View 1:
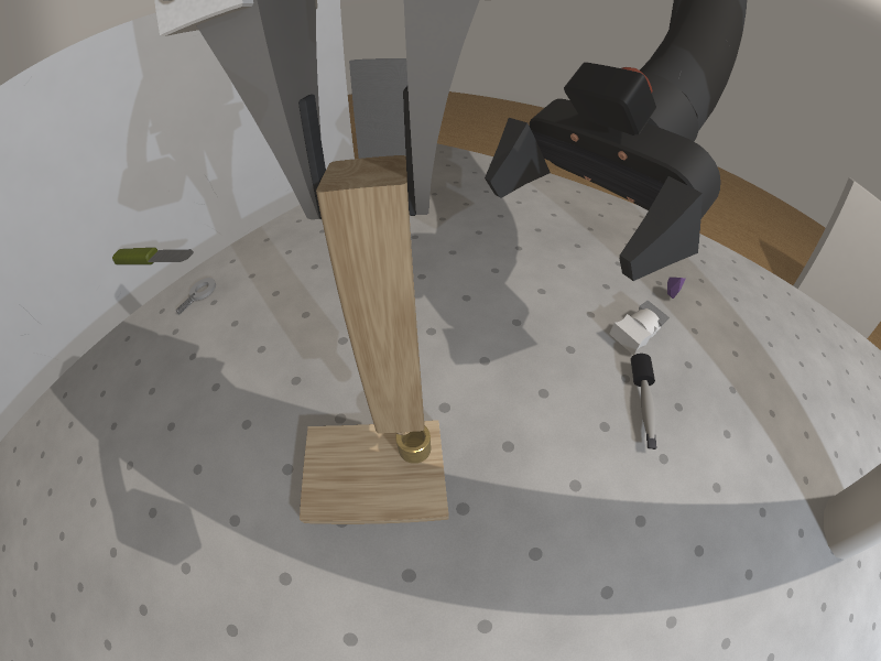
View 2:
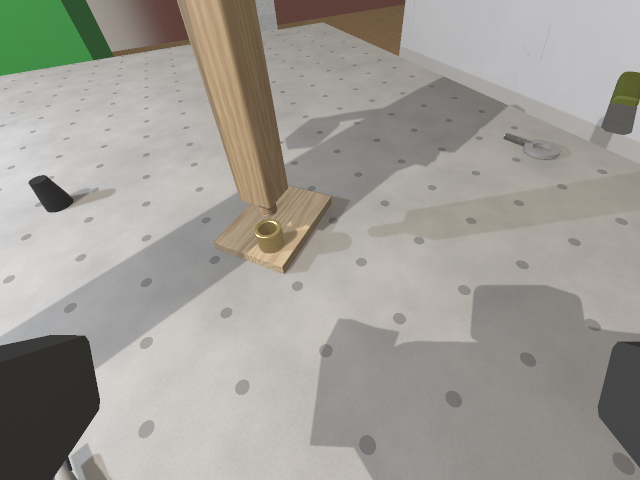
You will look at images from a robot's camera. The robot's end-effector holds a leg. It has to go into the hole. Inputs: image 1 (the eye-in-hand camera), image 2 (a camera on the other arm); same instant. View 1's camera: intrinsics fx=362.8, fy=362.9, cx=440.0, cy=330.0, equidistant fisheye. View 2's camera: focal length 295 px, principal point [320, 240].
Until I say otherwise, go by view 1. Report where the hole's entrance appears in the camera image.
[412, 436]
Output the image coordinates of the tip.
[402, 425]
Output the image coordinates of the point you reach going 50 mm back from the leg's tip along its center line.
[390, 356]
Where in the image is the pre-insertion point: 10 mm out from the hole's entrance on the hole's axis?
[411, 426]
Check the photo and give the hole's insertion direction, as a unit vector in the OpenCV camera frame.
[0.00, 0.69, 0.73]
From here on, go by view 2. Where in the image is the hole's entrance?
[267, 227]
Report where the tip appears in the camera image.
[269, 211]
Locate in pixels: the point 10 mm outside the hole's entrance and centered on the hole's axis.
[264, 215]
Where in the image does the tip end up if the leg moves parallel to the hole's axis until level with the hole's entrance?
[272, 223]
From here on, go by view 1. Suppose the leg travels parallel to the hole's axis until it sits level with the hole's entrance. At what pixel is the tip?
[404, 435]
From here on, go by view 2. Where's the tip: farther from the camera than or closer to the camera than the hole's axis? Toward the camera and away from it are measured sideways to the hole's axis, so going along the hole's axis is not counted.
Farther
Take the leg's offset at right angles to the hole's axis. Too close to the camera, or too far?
Too far.
